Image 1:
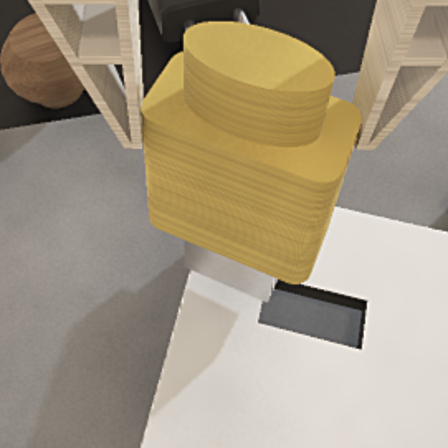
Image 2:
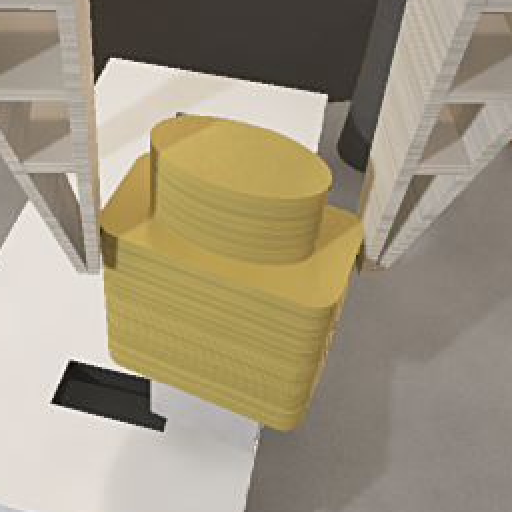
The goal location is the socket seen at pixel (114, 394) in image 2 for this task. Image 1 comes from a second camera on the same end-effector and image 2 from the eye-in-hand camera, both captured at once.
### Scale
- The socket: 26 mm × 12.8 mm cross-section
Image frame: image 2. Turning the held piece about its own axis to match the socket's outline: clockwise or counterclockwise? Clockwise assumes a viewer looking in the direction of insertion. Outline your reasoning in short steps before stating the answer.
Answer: Across its tip, its midline runs from x=162, y=395 to x=257, y=434
Matched to the socket, that would run from x=159, y=402 to x=259, y=427
So it's rolled about 10° clockwise
Final answer: counterclockwise
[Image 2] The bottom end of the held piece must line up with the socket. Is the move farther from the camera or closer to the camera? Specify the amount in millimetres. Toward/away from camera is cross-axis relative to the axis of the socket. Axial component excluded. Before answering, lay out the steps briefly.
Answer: Image 2: tip at x=209, y=414, socket at x=114, y=394
Image 1: tip at x=232, y=269, socket at x=313, y=311
Let g be the gap along the axis, d the offset away from image 2's camera, and s the offset to the right in image 2
s ≈ 20.8 mm
In image 2 it looks -4.7 mm out along the axis: 0.56 g + 0.82 d - 0.08 s = -4.7
In image 1 it looks 1.0 mm out along the axis: 0.35 g - 0.86 d - 0.37 s = 1.0
Solving: g = 5.9 mm, d = -7.7 mm
Final answer: 7.7 mm farther
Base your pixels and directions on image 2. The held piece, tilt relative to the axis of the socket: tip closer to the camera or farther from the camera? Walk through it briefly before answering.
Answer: If it were straight, the held piece would be seen about 33° from end-on
It's seen about 28° from end-on
Its tail end leans 33 - 28 = 5° closer to the camera, so its tip points farther from the camera
Final answer: farther
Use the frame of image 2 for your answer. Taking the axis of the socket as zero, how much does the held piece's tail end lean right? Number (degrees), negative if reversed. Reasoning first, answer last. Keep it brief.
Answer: Tip at x=209, y=414
50 mm back along its center line: x=225, y=271
If it were straight, that would be at x=230, y=251
The difference has a component of 5.4 px left
At about 6.0 px/mm, that's 5.4 / 6.0 = 0.9 mm
Its tail end leans asin(0.9 / 50) = 1° that way, so its tip points right
Final answer: -1
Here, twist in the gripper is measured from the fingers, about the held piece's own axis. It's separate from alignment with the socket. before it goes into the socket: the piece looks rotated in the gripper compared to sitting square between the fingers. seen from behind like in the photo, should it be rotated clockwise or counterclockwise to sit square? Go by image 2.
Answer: counterclockwise
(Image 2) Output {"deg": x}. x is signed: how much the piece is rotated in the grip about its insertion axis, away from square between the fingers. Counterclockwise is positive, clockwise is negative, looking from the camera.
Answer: {"deg": -25}
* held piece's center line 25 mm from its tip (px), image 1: x=238, y=217
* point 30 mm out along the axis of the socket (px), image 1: x=331, y=265
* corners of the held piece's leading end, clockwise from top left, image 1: x=201, y=239, x=278, y=271, x=266, y=302, x=186, y=268
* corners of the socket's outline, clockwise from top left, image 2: x=69, y=359, x=177, y=385, x=163, y=432, x=50, y=404
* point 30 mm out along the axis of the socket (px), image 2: x=113, y=308
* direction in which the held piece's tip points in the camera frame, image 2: [0.00, 0.66, 0.76]
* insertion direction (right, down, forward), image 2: [-0.02, 0.72, 0.69]
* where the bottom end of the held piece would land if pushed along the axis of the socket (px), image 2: x=206, y=430
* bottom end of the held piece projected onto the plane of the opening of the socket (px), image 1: x=231, y=278
